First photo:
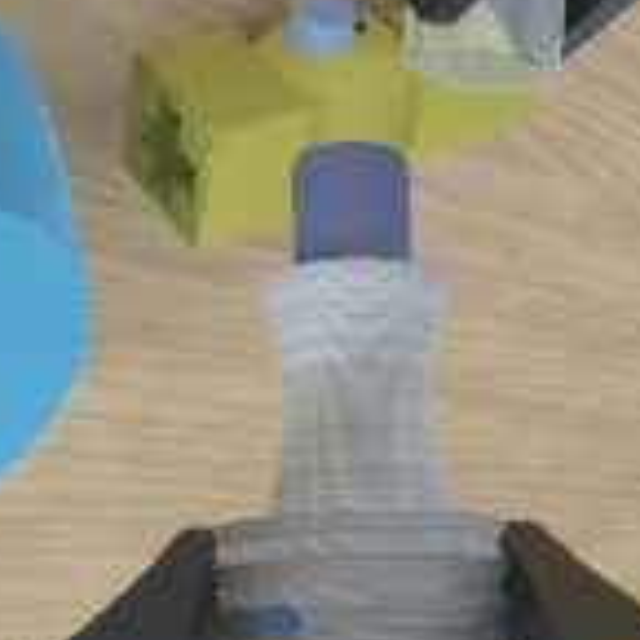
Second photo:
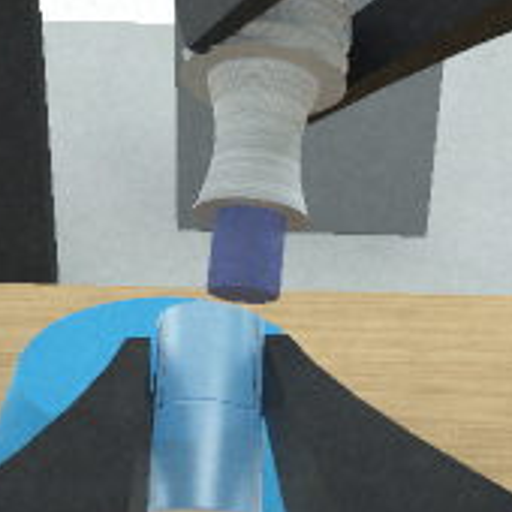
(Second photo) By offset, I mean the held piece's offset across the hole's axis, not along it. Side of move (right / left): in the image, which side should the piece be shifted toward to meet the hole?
Left

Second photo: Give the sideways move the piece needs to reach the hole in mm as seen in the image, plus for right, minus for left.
-5 mm

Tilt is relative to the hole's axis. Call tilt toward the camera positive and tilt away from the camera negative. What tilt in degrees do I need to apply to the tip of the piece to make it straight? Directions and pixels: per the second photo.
+9.9°

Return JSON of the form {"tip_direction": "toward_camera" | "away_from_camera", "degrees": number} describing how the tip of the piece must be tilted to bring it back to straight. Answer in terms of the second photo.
{"tip_direction": "toward_camera", "degrees": 9.9}

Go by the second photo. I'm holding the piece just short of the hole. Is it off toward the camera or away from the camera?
It's off away from the camera.

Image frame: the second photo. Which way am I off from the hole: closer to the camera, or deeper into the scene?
Deeper into the scene.

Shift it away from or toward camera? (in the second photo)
Toward

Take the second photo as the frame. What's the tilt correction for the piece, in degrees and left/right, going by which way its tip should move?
2.9° right

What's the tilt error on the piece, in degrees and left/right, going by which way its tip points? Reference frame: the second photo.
2.9° left

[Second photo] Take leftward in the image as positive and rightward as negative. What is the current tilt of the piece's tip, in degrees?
2.9°
